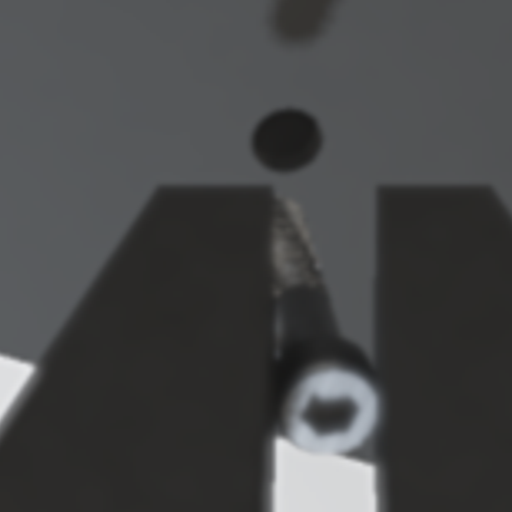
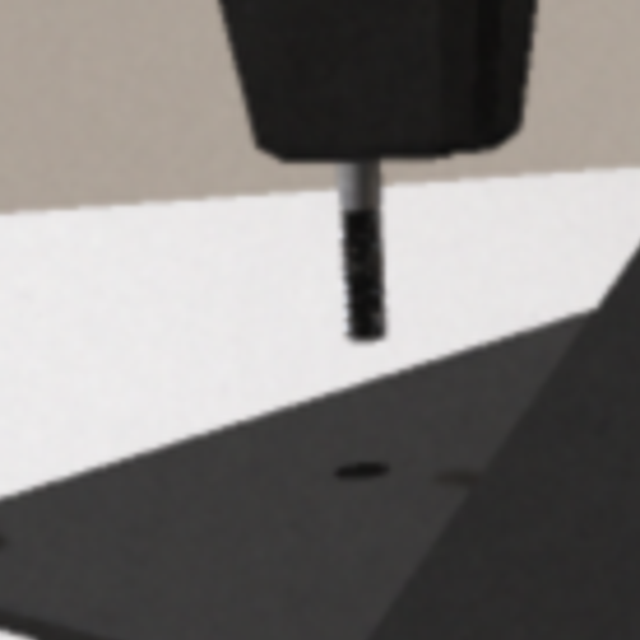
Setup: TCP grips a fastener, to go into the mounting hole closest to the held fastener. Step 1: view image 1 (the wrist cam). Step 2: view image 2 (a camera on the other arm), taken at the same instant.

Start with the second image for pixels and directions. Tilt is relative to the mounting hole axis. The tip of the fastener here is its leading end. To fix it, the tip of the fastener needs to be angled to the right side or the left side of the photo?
It needs to be angled to the right side.
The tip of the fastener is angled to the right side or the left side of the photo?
It is angled to the left side.
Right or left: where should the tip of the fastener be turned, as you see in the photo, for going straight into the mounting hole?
right
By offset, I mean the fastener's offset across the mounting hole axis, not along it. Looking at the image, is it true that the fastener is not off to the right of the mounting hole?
No
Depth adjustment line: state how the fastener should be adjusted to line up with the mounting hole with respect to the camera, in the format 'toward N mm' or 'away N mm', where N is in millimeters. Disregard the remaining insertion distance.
toward 1.7 mm
